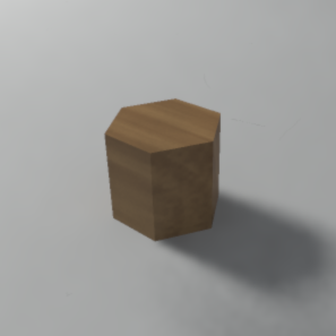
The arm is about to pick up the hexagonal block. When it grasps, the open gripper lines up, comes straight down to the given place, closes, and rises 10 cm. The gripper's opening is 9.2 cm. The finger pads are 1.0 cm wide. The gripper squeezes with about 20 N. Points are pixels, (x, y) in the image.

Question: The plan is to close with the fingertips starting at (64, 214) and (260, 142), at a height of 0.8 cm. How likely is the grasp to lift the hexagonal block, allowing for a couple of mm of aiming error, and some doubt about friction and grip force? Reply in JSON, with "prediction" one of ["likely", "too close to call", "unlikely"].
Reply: {"prediction": "likely"}
